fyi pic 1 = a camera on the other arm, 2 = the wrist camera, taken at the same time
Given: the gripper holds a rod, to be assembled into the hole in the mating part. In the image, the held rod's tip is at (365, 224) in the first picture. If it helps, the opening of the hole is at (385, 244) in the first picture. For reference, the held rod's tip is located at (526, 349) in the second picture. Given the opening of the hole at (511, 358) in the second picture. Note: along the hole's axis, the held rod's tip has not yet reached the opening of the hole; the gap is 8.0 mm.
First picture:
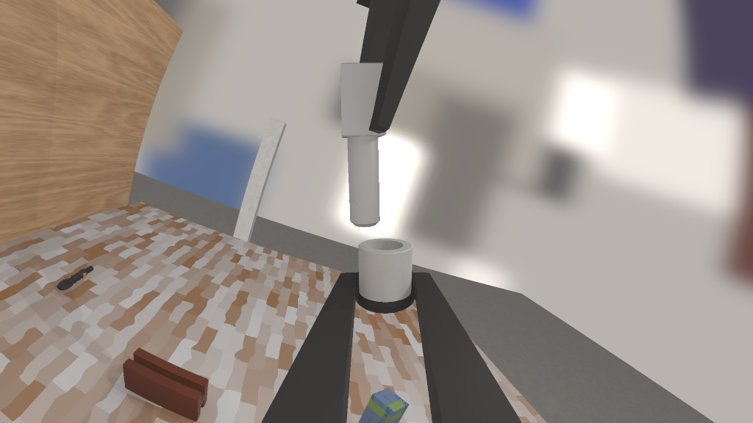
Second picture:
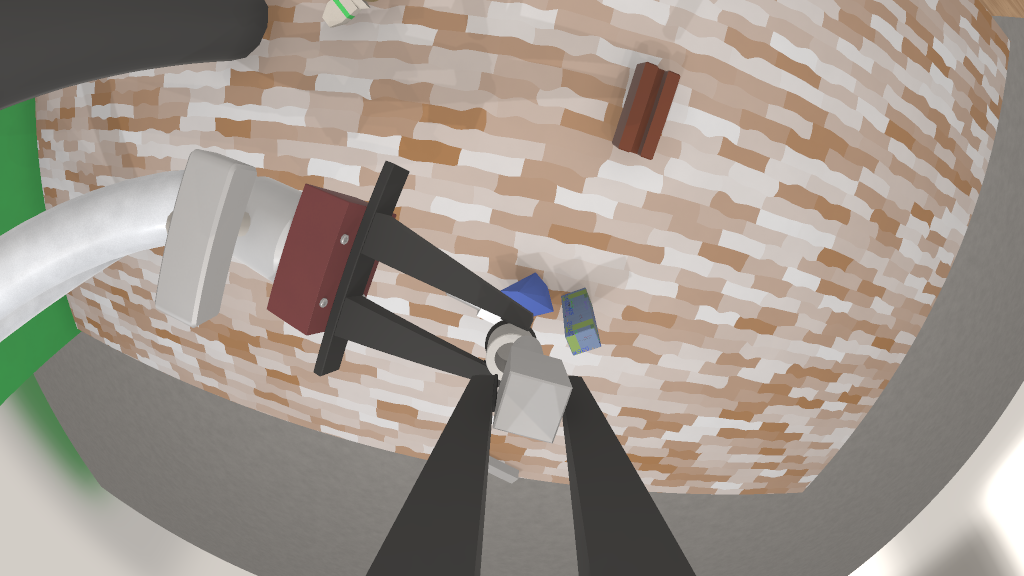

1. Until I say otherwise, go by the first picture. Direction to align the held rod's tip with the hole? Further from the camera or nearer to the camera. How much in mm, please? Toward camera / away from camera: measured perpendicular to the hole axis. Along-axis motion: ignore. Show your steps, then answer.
The first picture: tip at (365, 224), hole at (385, 244)
The second picture: tip at (526, 349), hole at (511, 358)
Let g be the gap along the axis, d the offset away from the first picture's camera, and s the offset to the right in the first picture
s ≈ -8.4 mm
In the first picture it looks 8.5 mm out along the axis: 0.96 g + 0.27 d + 0.01 s = 8.5
In the second picture it looks 6.3 mm across the axis (right is positive): 0.91 d - 0.4 s = 6.3
Solving: g = 8.0 mm, d = 3.2 mm
Answer: nearer, 3.2 mm
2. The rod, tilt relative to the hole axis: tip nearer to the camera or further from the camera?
further
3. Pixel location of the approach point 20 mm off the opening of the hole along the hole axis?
(385, 196)
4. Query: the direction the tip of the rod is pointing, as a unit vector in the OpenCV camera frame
[0.02, 0.98, 0.20]
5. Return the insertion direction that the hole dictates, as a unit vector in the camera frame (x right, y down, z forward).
[0.00, 0.99, 0.17]
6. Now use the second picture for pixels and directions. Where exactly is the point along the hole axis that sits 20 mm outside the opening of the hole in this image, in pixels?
(511, 374)
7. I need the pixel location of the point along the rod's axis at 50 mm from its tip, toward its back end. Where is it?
(530, 390)
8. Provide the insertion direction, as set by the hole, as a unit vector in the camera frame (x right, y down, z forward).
[-0.01, -0.13, 0.99]
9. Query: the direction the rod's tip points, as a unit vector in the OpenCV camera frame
[0.01, -0.10, 1.00]
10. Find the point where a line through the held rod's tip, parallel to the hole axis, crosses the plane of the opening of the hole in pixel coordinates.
(525, 344)
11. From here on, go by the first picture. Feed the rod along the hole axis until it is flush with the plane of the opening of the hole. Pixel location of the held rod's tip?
(365, 242)
